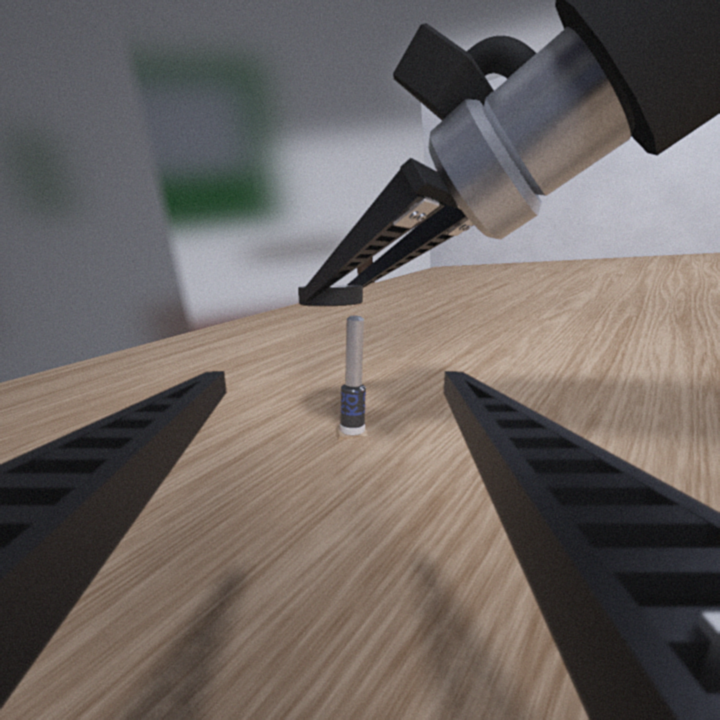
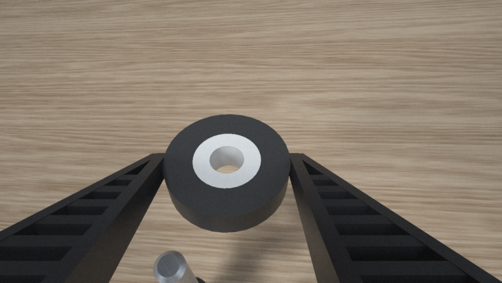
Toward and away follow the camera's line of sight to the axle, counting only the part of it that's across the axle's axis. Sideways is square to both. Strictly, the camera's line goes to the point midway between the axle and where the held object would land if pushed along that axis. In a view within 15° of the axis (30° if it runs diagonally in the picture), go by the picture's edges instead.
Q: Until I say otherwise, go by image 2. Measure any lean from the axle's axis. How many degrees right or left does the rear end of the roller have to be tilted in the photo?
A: 3° left.
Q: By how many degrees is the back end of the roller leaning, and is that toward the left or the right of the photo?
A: 3°, toward the right.
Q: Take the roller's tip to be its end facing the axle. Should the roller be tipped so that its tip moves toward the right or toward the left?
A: Its tip should move toward the right.
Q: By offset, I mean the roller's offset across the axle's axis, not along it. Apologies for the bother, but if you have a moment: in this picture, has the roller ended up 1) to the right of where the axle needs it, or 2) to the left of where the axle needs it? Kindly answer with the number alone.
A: 1
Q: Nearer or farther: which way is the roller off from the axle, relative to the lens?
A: Farther
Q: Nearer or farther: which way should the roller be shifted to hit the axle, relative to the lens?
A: Nearer
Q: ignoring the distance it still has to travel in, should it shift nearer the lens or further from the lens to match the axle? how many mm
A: nearer the lens, 19 mm
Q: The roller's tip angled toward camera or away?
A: toward
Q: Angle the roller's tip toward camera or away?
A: away
